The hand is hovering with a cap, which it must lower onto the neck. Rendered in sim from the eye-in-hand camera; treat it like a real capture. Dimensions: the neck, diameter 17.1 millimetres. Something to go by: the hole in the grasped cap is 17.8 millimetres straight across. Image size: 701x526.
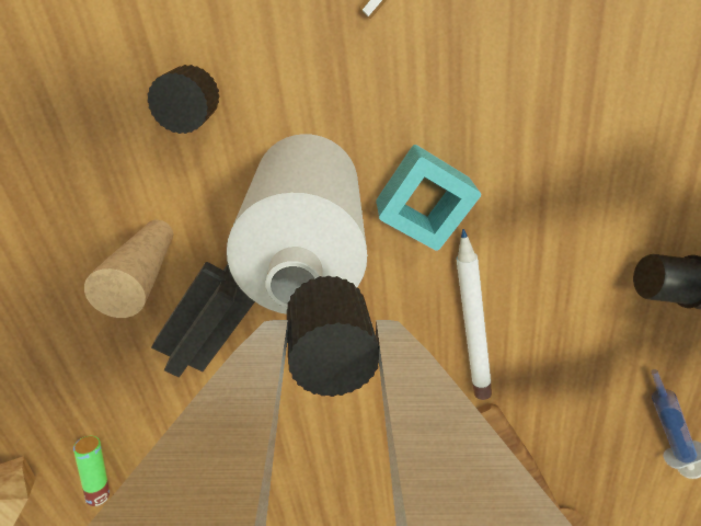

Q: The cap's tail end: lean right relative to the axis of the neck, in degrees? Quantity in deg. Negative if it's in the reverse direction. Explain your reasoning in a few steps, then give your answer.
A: Leading end at (326, 310)
20 mm back along its center line: (334, 356)
If it were straight, that would be at (325, 358)
The difference has a component of 8.2 px right
At about 4.13 px/mm, that's 8.2 / 4.13 = 2.0 mm
Its tail end leans asin(2.0 / 20) = 6° that way, so its leading end points left
Answer: 6

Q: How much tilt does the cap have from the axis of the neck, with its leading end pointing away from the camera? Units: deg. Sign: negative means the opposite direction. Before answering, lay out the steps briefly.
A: Leading end at (326, 310)
20 mm back along its center line: (334, 356)
If it were straight, that would be at (325, 358)
The difference has a component of 2.6 px closer to the camera
At about 3.2 px/mm, that's 2.6 / 3.2 = 0.8 mm
Its tail end leans asin(0.8 / 20) = 2° that way, so its leading end points farther from the camera
Answer: 2

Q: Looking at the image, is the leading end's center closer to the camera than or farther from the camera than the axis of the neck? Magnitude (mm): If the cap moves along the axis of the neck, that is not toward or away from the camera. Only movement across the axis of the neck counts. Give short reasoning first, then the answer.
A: Leading end at (326, 310), neck at (293, 286)
Gap along the axis ≈ 13.5 mm
Pushed straight on, it lands at (327, 284)
Its miss has a component of 4.3 px closer to the camera
Scale that way ≈ 2.79 px/mm
Offset = 4.3 / 2.79 = 1.5 mm
Answer: 1.5 mm closer

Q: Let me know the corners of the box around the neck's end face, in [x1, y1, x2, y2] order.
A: [265, 261, 321, 309]

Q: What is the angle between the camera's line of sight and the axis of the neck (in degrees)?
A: 33

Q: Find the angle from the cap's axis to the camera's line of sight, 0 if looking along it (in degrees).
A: 34

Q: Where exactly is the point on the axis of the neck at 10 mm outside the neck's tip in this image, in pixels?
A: (291, 305)

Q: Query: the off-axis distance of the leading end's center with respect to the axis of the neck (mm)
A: 10.1

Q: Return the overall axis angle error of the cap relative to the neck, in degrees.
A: 6
